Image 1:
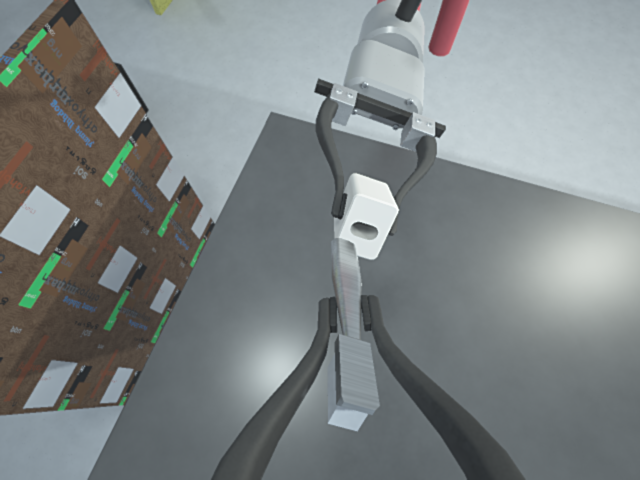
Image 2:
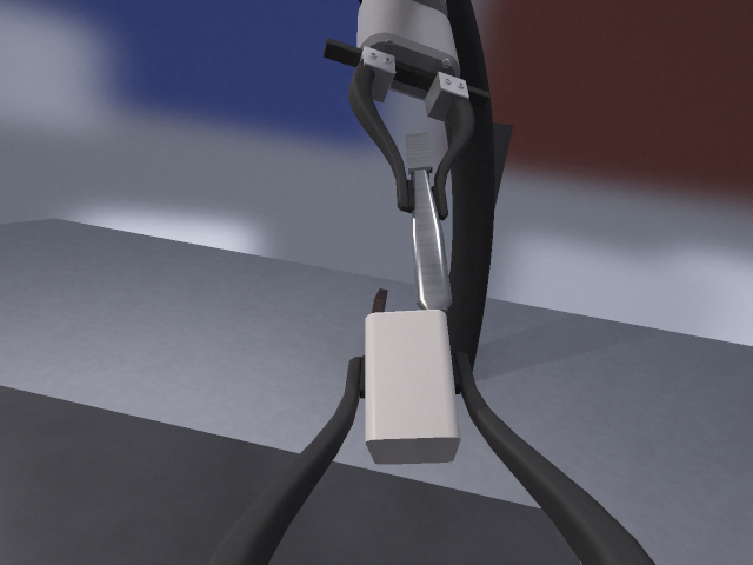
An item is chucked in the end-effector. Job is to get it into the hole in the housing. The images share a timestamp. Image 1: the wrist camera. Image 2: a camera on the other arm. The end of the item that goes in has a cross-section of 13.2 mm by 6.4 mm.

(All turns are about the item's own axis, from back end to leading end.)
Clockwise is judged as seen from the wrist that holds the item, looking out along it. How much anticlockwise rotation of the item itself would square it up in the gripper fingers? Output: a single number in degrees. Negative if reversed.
+25
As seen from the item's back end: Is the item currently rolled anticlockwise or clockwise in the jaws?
clockwise
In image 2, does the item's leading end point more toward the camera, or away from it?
toward
